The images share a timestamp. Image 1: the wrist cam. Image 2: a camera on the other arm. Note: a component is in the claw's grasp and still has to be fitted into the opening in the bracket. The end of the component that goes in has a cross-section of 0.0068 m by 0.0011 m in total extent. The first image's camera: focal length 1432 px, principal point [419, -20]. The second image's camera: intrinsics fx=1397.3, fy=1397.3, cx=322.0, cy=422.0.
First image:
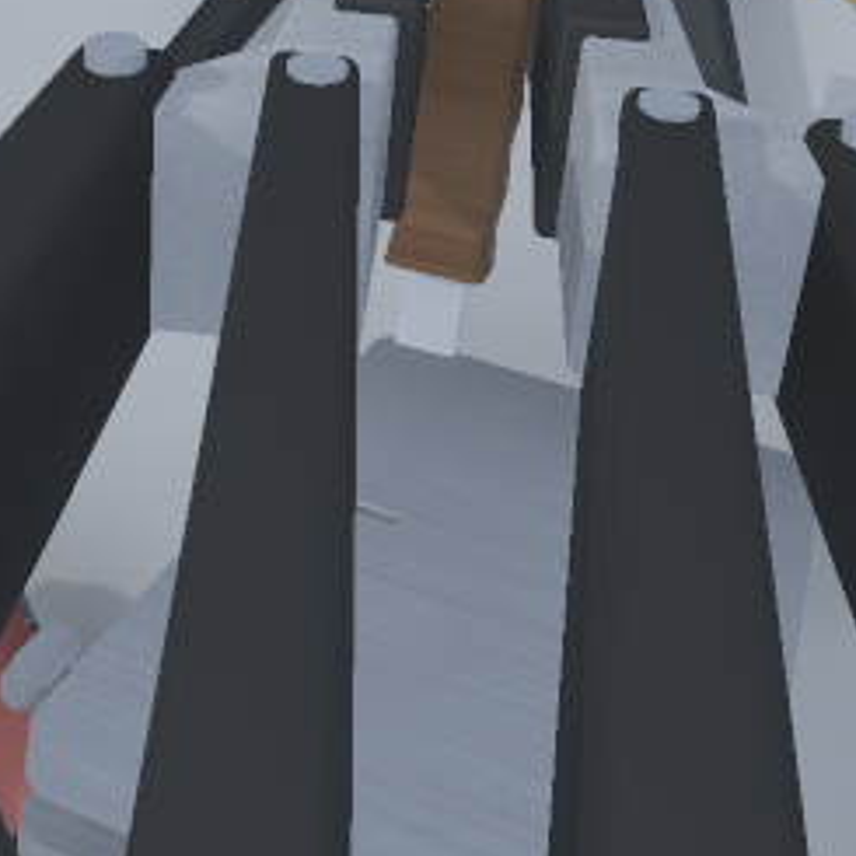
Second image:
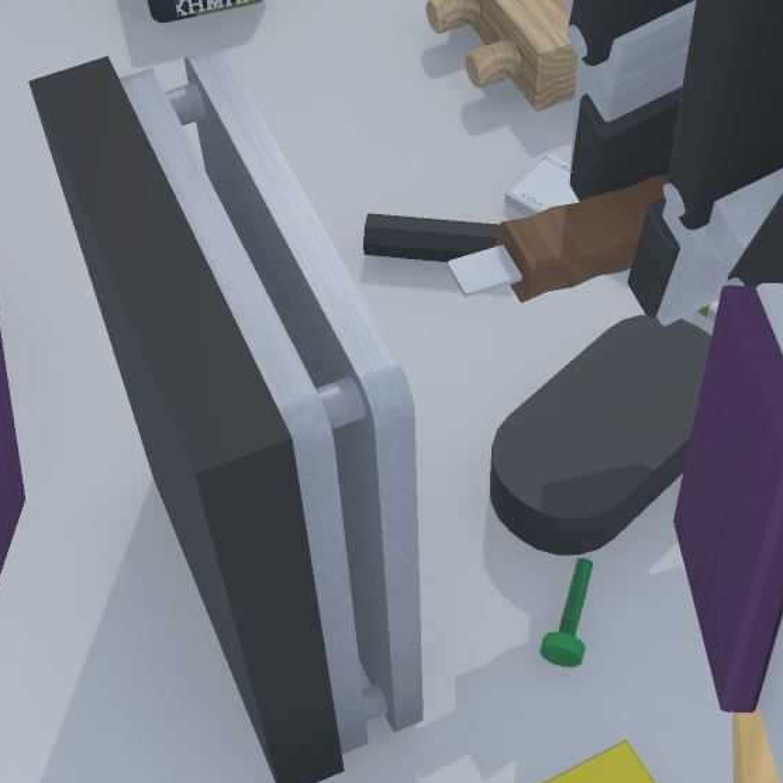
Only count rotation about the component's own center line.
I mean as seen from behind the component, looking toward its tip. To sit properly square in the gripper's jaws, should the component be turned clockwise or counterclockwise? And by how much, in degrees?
counterclockwise, 12°
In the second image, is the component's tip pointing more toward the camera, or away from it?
toward
